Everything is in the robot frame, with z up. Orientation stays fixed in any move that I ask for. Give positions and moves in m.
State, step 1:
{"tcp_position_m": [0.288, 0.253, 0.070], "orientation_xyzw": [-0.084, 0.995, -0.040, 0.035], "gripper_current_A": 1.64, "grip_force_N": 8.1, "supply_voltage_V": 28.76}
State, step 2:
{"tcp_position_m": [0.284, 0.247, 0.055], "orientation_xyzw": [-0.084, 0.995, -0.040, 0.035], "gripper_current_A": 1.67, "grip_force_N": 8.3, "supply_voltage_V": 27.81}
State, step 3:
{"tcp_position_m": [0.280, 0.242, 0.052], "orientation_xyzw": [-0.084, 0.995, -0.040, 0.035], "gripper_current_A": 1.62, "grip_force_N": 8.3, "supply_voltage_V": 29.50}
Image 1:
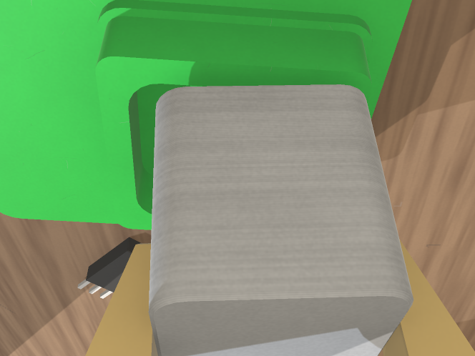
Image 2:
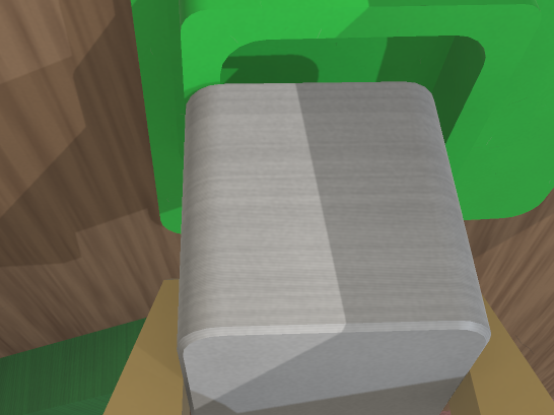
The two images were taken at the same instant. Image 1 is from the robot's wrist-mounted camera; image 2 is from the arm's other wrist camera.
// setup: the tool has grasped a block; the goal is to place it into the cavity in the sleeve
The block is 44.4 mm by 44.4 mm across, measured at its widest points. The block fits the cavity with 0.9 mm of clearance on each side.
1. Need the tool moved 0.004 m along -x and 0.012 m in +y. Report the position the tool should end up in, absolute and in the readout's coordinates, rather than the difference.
[0.276, 0.254, 0.052]
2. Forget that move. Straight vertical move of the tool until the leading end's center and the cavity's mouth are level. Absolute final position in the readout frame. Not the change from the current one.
[0.280, 0.242, 0.049]
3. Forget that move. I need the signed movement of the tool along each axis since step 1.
[-0.008, -0.011, -0.018]
